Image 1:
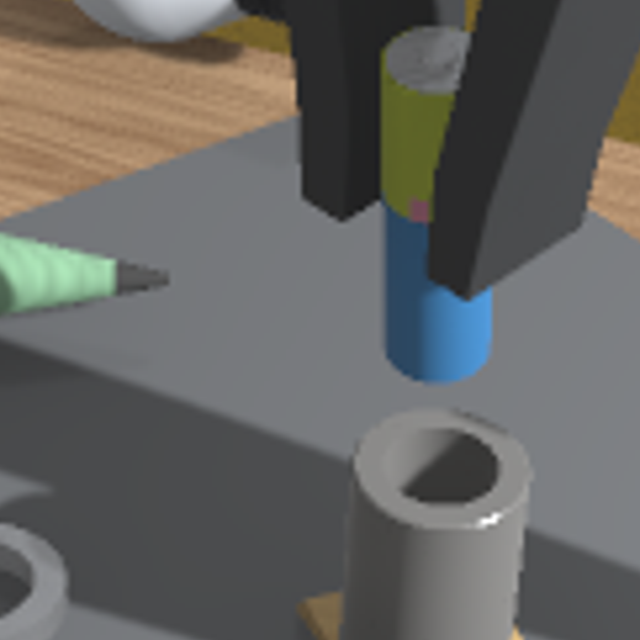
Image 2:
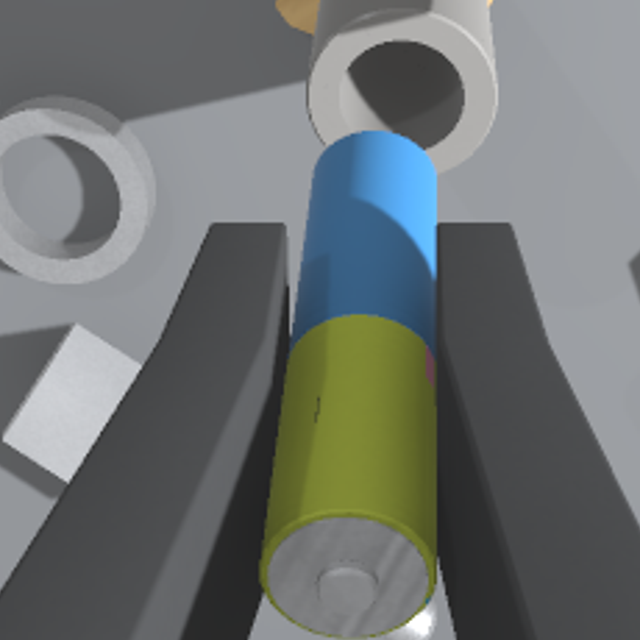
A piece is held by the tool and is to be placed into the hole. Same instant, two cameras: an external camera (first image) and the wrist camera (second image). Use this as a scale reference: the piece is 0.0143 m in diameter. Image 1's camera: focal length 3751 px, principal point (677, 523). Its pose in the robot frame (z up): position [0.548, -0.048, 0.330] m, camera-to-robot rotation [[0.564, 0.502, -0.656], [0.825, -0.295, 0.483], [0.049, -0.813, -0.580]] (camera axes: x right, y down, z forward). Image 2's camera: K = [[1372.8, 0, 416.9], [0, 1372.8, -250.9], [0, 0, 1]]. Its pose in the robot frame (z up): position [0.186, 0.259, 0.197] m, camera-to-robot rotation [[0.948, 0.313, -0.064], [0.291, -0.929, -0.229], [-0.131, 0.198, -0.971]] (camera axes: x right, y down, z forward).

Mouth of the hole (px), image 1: (441, 466)
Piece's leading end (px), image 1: (437, 348)
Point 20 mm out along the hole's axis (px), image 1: (452, 356)
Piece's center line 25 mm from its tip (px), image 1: (437, 209)
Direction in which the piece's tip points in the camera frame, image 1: [-0.05, 0.69, 0.72]
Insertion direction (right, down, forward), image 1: [-0.11, 0.73, 0.68]
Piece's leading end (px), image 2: (374, 180)
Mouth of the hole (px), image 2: (401, 97)
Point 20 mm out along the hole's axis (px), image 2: (399, 186)
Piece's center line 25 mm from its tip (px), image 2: (363, 345)
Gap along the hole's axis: 19.4 mm
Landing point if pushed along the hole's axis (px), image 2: (379, 95)
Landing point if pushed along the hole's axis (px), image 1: (427, 455)
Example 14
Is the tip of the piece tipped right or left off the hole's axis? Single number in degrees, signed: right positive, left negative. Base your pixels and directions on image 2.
1
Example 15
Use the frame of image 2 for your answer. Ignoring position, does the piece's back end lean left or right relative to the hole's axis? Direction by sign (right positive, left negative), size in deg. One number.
-1
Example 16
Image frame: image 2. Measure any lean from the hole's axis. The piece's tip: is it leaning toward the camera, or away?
toward
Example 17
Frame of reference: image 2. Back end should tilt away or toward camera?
toward
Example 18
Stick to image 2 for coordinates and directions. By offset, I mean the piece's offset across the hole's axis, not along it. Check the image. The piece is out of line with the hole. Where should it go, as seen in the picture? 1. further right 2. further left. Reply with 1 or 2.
1
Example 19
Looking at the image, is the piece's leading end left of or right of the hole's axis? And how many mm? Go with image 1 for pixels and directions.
2.1 mm left
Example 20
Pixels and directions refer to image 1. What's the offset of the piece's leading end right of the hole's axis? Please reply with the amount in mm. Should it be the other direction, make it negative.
-2.1
